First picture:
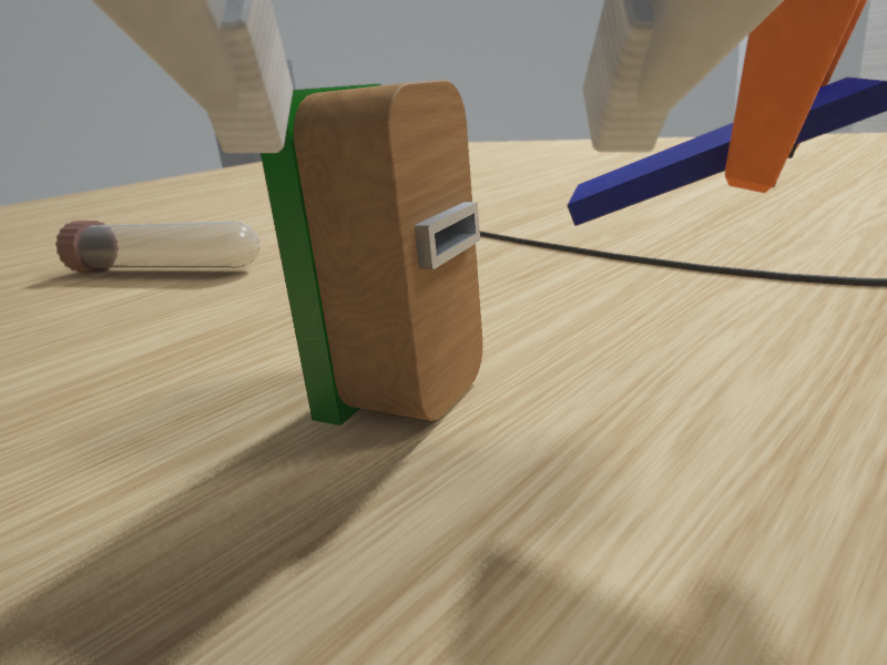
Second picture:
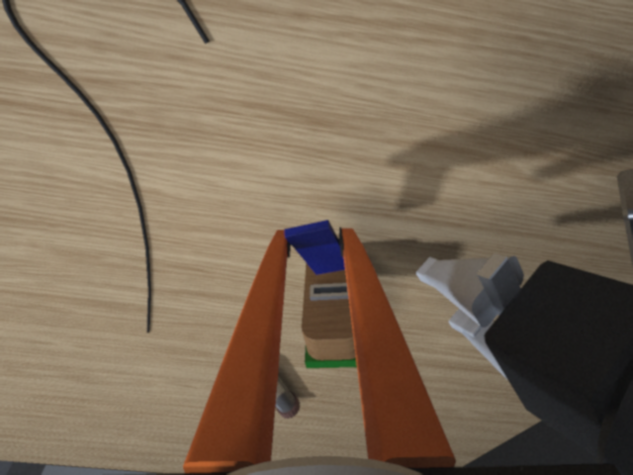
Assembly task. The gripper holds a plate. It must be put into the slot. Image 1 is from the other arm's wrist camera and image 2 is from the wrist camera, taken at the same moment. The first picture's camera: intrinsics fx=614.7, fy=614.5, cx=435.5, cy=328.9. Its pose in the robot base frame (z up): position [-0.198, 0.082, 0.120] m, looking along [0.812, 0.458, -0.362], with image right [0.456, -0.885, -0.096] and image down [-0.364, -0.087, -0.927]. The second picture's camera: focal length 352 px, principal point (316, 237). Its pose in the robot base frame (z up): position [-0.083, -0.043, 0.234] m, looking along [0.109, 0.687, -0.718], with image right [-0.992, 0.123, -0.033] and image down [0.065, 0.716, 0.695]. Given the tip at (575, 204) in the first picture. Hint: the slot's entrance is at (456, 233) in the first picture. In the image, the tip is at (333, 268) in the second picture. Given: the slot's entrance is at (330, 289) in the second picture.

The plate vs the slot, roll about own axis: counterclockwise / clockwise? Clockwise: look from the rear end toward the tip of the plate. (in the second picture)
counterclockwise

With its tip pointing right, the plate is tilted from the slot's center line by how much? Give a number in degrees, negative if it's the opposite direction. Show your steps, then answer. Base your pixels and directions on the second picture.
Tip at (333, 268)
50 mm back along its center line: (308, 231)
If it were straight, that would be at (324, 203)
The difference has a component of 19.6 px left
At about 2.04 px/mm, that's 19.6 / 2.04 = 9.6 mm
Its rear end leans asin(9.6 / 50) = 11° that way, so its tip points right
Answer: 11

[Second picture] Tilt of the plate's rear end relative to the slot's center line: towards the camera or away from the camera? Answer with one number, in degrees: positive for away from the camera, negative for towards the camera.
-19

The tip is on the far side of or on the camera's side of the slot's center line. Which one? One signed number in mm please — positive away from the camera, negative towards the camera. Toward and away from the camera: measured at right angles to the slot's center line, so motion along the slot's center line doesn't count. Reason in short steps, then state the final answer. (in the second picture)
The second picture: tip at (333, 268), slot at (330, 289)
The first picture: tip at (575, 204), slot at (456, 233)
Let g be the gap along the axis, d the offset away from the second picture's camera, and s the offset to the right in the second picture
s ≈ 4.0 mm
In the second picture it looks 12.4 mm out along the axis: 0.61 g + 0.79 d - 0.01 s = 12.4
In the first picture it looks 25.2 mm out along the axis: 0.9 g + 0.15 d - 0.41 s = 25.2
Solving: g = 31.2 mm, d = -8.4 mm
Answer: -8.4
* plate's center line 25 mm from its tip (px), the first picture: (698, 156)
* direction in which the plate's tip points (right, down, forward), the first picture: [-0.86, 0.28, 0.42]
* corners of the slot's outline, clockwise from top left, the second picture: (313, 287), (346, 285), (347, 292), (313, 294)
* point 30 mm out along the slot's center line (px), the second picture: (325, 260)
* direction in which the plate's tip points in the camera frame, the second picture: [0.28, 0.42, 0.86]
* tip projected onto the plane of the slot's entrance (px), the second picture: (337, 299)
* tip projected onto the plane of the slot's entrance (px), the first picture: (444, 205)

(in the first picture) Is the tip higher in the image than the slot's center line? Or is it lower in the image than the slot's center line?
higher

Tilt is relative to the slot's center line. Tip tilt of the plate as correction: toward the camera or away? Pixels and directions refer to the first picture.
As correction, the tip should be tilted 5° away from the camera.

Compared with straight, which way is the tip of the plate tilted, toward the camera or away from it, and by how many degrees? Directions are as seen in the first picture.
Toward the camera, 5°
